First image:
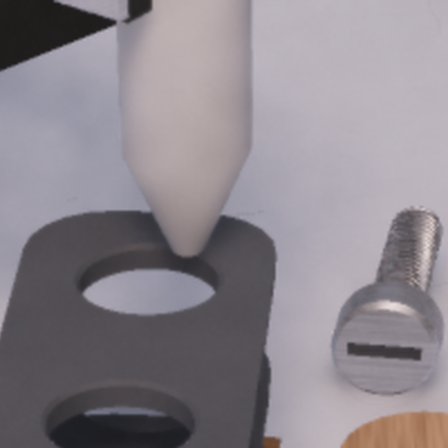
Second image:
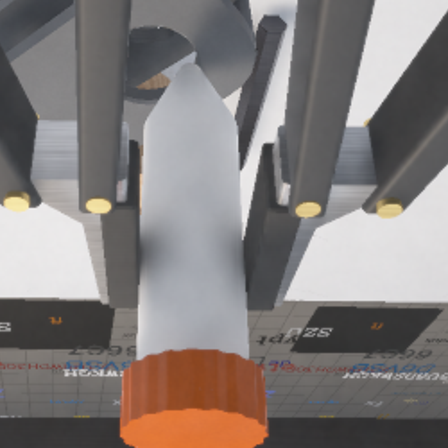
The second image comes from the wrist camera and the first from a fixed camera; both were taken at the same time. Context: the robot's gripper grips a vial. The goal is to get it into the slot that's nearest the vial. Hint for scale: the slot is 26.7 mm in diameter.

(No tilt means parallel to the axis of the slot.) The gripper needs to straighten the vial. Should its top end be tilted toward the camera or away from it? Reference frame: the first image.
away
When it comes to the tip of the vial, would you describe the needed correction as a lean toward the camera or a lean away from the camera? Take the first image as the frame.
Toward
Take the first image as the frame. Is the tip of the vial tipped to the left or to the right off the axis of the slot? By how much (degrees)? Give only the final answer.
Right, 2°
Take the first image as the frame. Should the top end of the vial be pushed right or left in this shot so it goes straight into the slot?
Right.
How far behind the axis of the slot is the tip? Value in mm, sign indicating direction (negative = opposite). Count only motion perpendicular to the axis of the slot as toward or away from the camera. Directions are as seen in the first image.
8.1
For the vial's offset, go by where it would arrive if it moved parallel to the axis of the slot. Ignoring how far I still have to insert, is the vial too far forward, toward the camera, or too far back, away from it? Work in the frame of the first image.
It's too far back.
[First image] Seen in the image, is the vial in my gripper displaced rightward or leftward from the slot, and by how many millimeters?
Rightward, 7.4 mm
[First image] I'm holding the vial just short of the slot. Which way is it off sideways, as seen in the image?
Right.
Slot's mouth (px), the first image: [148, 278]
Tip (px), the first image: [188, 248]
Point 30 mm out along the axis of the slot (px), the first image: [151, 135]
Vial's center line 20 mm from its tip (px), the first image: [186, 156]
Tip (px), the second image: [189, 71]
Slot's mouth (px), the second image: [150, 67]
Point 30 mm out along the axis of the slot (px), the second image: [154, 149]
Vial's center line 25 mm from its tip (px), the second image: [190, 140]
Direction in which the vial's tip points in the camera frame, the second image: [0.01, -0.88, 0.48]
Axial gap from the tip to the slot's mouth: 2.0 mm
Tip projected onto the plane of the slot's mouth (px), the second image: [189, 66]
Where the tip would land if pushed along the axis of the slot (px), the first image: [188, 257]
